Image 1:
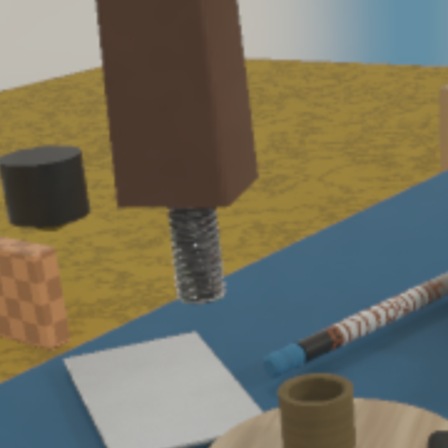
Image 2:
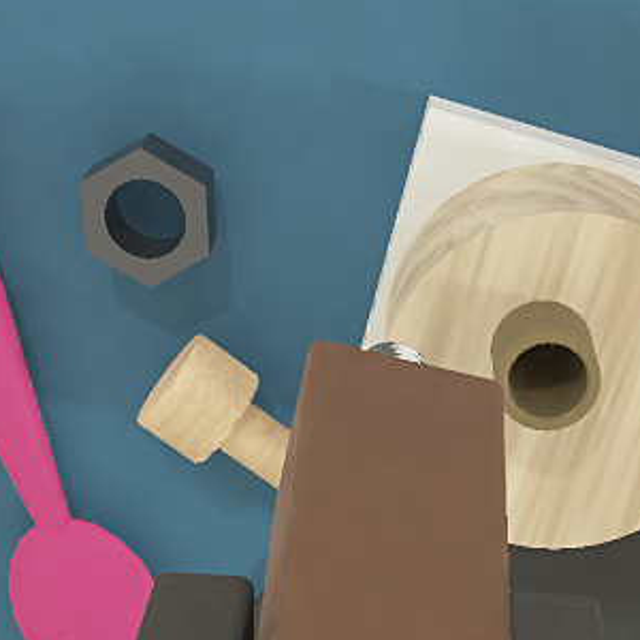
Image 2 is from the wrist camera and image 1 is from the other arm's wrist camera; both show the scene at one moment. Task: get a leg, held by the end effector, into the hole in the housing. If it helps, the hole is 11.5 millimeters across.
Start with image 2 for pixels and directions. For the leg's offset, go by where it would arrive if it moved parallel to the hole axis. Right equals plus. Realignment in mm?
20.9 mm

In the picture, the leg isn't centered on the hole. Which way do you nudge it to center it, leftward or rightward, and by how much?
Rightward, 20.9 mm

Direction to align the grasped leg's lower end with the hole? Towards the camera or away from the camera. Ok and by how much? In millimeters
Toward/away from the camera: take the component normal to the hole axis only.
Away, 10.0 mm

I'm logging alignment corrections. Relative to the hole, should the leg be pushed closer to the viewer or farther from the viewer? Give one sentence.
It should be pushed farther from the viewer.

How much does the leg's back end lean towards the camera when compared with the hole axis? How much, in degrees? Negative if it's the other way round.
0
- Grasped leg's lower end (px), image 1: (201, 296)
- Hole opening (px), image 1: (315, 389)
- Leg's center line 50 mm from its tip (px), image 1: (172, 38)
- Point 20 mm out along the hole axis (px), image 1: (309, 295)
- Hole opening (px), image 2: (547, 382)
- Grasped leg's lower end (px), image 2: (391, 376)
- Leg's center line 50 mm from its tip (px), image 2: (380, 574)
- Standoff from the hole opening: 18.3 mm
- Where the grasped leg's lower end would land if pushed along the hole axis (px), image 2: (394, 325)
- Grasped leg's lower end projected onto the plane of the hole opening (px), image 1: (210, 378)

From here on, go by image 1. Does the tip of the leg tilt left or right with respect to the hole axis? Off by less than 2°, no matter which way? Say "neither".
neither

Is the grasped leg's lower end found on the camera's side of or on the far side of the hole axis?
Far side

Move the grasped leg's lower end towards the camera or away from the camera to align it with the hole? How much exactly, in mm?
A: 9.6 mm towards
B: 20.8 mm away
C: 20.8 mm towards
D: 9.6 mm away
A
